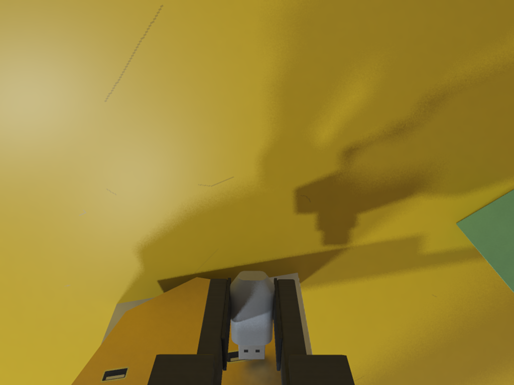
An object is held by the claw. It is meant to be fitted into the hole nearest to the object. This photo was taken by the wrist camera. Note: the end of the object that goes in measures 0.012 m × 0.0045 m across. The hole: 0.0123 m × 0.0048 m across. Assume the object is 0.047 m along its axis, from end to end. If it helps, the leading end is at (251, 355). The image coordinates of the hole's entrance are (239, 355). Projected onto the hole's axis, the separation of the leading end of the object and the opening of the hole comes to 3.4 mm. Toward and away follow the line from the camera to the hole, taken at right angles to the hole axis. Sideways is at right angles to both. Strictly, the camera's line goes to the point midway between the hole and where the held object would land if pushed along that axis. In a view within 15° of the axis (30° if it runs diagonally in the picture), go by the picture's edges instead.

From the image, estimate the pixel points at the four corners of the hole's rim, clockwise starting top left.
(227, 352), (252, 349), (252, 358), (227, 362)

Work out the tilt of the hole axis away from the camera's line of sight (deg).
32°

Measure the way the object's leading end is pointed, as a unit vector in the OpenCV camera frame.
[-0.01, 0.90, 0.44]

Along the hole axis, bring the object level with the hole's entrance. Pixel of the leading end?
(253, 358)

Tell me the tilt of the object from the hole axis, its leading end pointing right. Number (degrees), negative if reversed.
-15

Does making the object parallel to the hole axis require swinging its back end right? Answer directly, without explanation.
no

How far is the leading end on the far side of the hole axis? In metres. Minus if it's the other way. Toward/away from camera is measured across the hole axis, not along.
-0.0049

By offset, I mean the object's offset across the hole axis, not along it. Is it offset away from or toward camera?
Toward

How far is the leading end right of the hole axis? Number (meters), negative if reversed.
0.0051

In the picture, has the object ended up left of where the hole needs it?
No

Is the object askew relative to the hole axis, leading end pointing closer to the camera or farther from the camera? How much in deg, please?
closer, 2°
